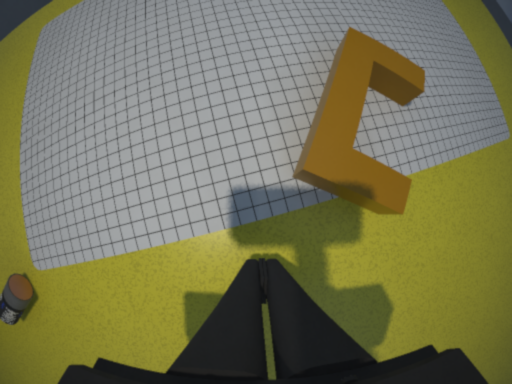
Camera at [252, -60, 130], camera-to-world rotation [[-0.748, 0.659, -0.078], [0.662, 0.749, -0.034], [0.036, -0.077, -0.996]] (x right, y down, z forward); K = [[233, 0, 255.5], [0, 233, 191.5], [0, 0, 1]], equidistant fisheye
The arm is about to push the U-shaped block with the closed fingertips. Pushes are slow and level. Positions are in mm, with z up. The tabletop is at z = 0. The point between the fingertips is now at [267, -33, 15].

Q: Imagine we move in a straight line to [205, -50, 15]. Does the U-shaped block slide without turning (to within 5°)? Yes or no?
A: Yes
